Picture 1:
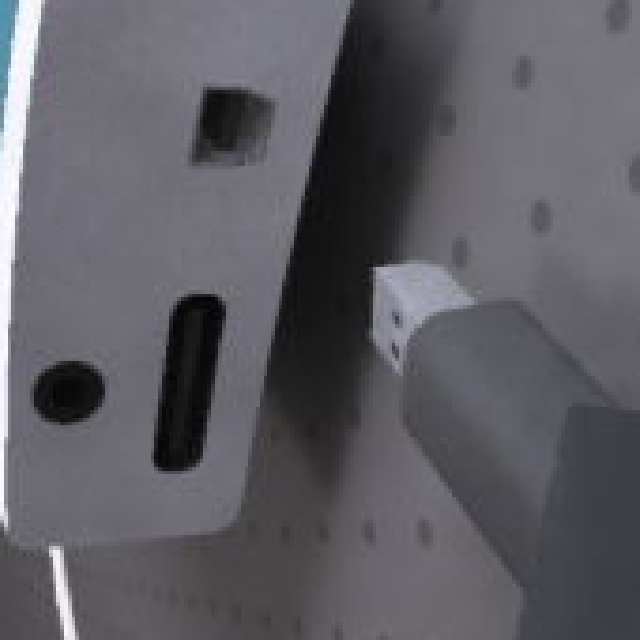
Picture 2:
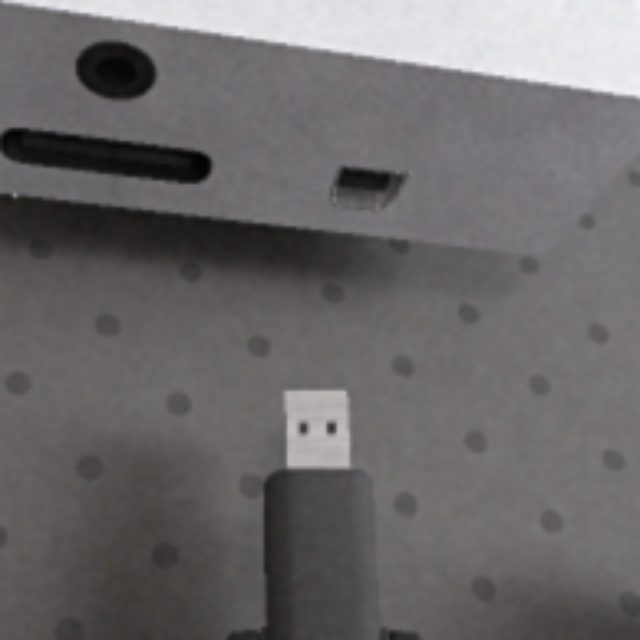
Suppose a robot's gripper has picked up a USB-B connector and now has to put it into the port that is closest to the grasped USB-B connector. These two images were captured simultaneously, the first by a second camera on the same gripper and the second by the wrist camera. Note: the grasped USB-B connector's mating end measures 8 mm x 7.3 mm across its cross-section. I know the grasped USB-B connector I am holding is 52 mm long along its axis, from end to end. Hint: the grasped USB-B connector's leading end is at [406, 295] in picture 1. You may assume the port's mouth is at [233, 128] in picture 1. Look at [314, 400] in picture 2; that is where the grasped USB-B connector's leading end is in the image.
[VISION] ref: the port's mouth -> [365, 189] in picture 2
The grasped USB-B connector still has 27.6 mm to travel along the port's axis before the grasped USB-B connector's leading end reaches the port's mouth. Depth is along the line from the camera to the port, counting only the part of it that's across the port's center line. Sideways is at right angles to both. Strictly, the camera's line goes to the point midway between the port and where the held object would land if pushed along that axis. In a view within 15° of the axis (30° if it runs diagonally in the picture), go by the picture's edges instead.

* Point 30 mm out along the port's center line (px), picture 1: [325, 260]
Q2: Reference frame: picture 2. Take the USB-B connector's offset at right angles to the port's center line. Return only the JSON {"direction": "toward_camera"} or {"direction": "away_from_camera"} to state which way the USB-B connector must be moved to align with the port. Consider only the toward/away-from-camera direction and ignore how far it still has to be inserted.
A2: {"direction": "toward_camera"}
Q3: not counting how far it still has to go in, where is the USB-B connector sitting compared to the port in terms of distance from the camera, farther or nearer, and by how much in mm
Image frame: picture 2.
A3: farther, 8.7 mm
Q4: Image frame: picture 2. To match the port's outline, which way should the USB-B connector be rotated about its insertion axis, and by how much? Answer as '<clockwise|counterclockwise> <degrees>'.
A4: clockwise 11
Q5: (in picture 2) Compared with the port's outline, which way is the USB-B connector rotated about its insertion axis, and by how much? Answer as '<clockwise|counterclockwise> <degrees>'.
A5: counterclockwise 11
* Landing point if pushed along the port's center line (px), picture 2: [308, 230]
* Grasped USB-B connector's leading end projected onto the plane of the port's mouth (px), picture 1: [310, 174]
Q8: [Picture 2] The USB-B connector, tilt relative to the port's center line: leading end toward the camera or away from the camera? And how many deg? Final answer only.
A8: 0°
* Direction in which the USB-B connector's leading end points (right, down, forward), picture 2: [0.00, -0.91, 0.41]
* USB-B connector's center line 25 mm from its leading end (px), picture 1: [535, 453]
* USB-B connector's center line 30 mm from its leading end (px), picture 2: [321, 622]
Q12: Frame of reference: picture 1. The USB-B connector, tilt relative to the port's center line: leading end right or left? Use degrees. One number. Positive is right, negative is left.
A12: 0
